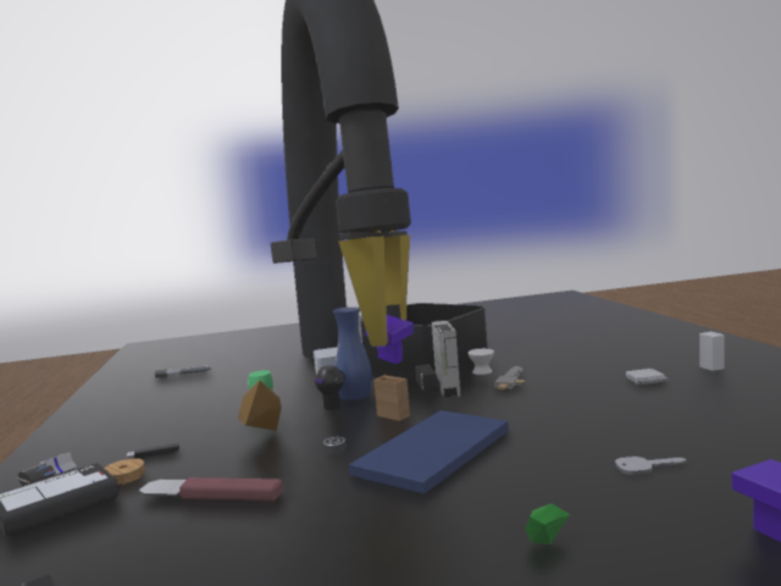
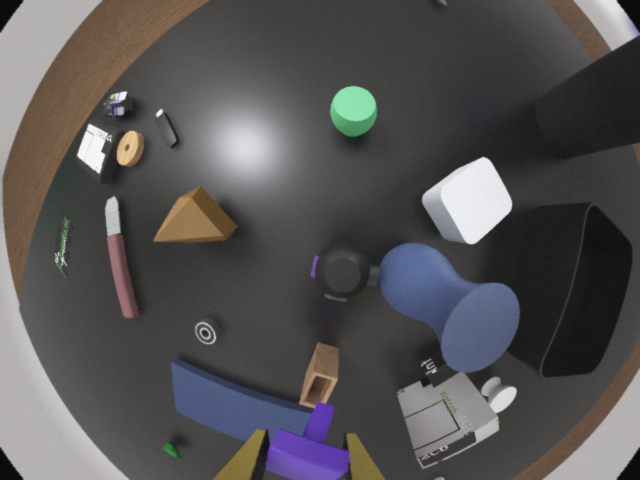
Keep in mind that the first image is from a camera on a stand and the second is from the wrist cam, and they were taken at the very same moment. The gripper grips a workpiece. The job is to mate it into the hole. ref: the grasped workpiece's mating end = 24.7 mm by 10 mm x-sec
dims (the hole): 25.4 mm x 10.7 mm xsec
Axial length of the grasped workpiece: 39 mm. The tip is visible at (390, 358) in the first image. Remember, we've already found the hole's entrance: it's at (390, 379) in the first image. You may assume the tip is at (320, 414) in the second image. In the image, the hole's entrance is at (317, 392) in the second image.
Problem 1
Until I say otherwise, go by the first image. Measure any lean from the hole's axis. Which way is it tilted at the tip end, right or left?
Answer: left

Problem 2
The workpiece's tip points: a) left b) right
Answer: a

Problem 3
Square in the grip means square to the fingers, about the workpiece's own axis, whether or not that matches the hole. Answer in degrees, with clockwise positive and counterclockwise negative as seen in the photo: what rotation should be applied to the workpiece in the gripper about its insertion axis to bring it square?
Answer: -15°

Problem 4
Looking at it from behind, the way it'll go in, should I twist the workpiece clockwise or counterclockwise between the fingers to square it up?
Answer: counterclockwise

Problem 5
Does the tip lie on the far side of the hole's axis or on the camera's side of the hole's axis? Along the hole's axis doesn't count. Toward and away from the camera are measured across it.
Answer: Far side

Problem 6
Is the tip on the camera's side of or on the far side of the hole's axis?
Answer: Far side

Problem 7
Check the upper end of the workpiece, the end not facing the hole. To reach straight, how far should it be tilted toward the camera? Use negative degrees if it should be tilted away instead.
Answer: -13°

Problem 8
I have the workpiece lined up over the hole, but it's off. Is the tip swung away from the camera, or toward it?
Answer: Away from the camera.
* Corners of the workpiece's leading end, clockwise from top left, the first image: (377, 357), (383, 353), (402, 360), (396, 363)
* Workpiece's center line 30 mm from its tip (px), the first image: (389, 332)
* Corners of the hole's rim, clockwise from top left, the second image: (315, 376), (332, 380), (319, 406), (304, 402)
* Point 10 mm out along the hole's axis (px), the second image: (316, 402)
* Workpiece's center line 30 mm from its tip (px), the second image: (305, 457)
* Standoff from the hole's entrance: 21.0 mm
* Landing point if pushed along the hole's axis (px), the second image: (323, 392)
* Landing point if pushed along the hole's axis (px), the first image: (391, 378)

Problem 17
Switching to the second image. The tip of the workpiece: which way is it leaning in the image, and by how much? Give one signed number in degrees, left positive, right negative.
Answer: -9°

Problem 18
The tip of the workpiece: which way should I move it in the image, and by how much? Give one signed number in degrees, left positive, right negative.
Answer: 9°
